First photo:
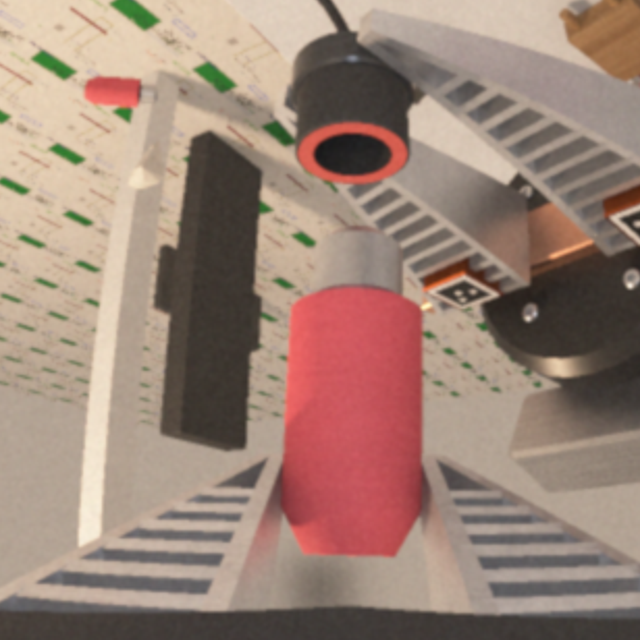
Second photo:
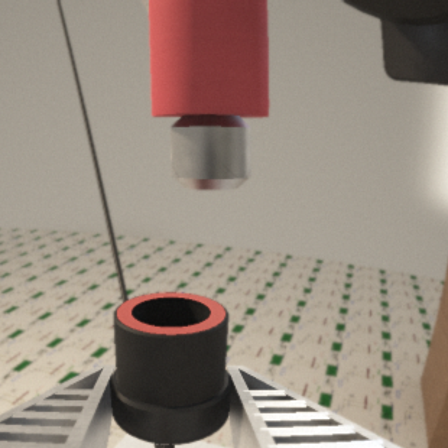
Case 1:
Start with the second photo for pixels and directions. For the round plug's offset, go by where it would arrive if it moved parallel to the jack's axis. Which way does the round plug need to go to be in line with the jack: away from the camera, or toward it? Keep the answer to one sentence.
It needs to go toward the camera.
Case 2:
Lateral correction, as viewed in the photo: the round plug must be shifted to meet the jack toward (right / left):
Left
